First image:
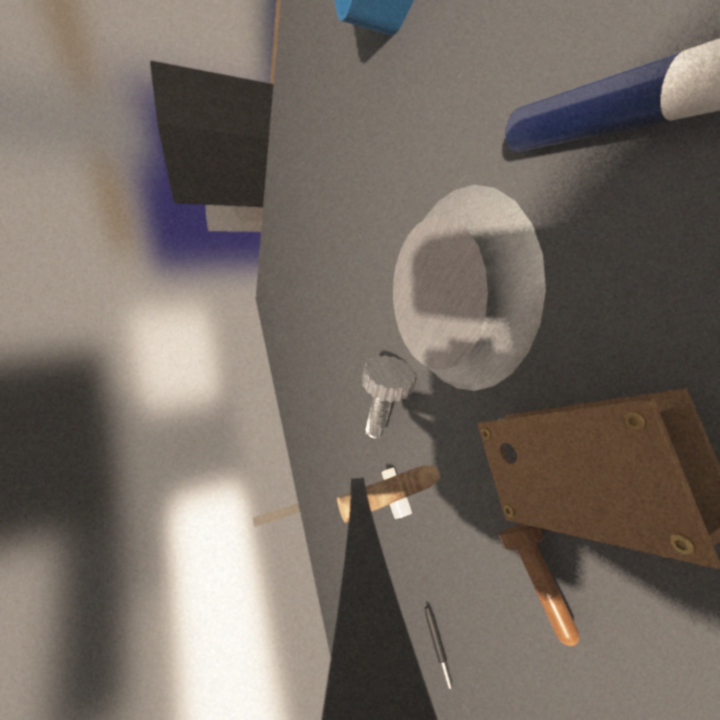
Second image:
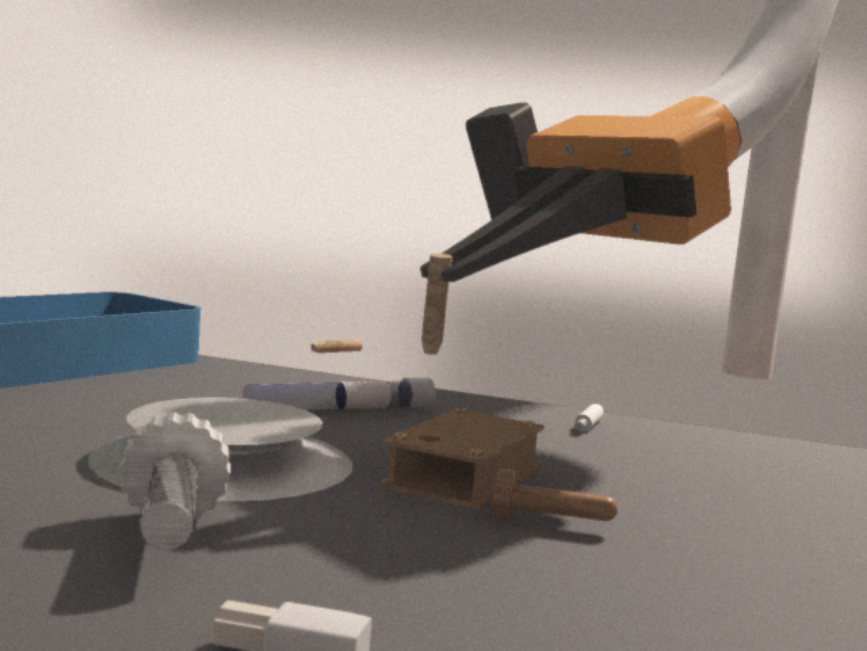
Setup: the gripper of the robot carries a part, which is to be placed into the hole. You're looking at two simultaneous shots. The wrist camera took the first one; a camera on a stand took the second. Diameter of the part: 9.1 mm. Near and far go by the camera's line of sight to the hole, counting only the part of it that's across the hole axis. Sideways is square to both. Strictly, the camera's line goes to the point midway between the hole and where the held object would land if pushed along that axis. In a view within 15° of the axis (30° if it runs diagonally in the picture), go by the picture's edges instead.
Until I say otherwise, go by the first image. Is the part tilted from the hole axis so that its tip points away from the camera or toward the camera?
Toward
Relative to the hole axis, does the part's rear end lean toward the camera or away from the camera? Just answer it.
Away
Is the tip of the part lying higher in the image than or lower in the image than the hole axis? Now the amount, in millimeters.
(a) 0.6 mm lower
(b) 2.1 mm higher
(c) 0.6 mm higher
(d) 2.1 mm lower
b
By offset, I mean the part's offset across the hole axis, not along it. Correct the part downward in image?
Yes
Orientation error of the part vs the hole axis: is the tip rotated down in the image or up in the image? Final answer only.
Up
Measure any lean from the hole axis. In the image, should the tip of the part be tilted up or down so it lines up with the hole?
down
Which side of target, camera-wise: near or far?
Far.
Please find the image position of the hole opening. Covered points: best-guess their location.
[508, 453]
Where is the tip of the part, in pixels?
[435, 472]
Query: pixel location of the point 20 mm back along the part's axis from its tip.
[393, 489]
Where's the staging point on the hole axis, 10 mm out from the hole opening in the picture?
[491, 459]
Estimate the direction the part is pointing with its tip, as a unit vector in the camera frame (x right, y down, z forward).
[0.92, -0.22, 0.33]
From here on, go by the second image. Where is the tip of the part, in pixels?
[430, 352]
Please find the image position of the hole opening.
[429, 438]
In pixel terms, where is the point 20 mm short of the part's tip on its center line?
[435, 306]
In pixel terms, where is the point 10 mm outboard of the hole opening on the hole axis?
[431, 415]
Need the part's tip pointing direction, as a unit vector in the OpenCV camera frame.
[-0.10, 0.96, 0.24]
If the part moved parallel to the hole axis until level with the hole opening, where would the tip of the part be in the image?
[423, 439]
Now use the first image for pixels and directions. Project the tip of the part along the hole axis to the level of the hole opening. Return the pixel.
[502, 450]
